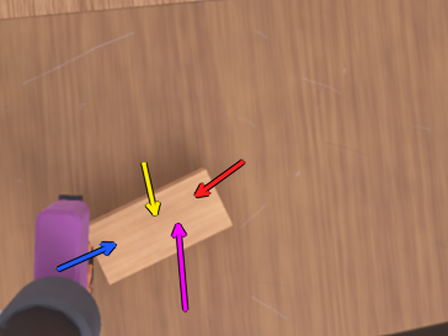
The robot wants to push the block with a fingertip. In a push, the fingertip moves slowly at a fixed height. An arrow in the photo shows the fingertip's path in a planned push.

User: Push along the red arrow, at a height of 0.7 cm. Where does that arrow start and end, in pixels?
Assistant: From [242, 162] to [197, 195]

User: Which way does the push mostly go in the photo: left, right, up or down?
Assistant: left

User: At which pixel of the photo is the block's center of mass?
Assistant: [157, 223]

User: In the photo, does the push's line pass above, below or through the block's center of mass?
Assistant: Through it

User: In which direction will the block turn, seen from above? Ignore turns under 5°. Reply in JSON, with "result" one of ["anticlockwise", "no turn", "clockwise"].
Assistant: {"result": "no turn"}
